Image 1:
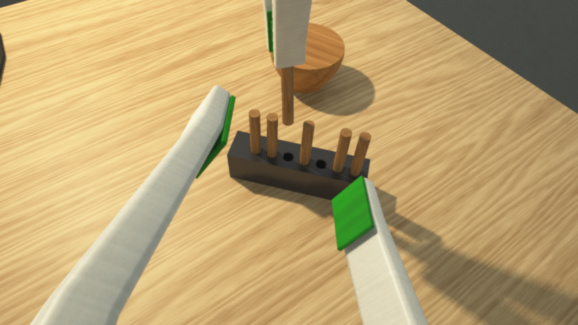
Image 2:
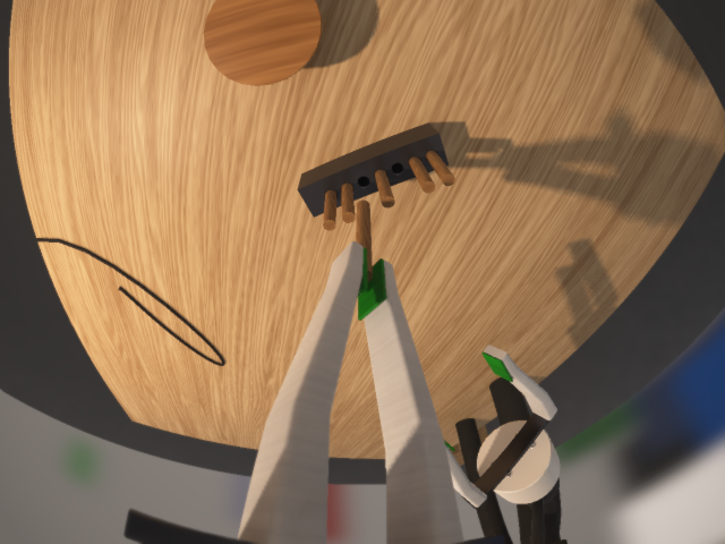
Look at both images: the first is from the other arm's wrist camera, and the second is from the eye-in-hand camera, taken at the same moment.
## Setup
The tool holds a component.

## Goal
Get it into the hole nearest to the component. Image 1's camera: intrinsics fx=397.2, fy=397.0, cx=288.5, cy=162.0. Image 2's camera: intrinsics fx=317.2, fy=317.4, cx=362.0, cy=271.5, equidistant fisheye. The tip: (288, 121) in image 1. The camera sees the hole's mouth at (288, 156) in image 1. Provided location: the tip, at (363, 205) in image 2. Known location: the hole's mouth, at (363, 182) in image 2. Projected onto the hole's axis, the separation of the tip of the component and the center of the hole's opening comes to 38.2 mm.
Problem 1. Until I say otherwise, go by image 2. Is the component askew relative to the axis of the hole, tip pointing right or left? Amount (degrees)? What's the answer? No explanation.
Right, 4°
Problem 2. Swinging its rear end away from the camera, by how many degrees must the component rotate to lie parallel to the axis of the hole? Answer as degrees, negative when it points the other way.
1
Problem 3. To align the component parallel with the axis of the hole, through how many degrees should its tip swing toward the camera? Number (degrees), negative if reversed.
1
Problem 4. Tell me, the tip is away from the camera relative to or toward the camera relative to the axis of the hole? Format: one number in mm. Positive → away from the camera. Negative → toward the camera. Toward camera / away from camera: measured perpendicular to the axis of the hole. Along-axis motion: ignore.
-1
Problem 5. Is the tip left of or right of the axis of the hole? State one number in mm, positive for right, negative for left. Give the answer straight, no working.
-3
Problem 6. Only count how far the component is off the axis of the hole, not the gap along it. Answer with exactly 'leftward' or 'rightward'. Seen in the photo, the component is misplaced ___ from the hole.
leftward
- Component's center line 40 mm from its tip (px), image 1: (287, 77)
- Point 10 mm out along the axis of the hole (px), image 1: (288, 148)
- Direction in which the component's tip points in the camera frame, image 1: [0.01, 0.63, 0.78]
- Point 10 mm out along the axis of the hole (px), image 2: (364, 187)
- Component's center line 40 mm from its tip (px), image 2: (363, 242)
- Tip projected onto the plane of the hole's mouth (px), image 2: (360, 180)
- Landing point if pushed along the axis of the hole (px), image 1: (286, 154)
